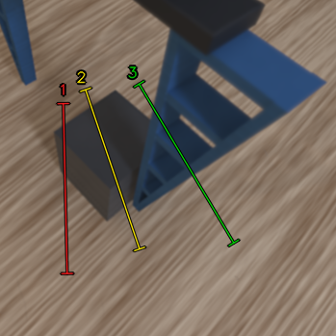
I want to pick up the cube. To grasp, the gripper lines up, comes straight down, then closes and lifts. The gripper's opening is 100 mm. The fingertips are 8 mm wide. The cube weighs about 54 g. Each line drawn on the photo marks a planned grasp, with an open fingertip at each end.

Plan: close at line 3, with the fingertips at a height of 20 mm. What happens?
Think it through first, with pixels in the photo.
Open fingertips: [139, 84] and [233, 242]
Way in: clear.
Between the pads: nothing. They close 5 mm to the side of it.
Answer: The fingers miss it, and close on air.
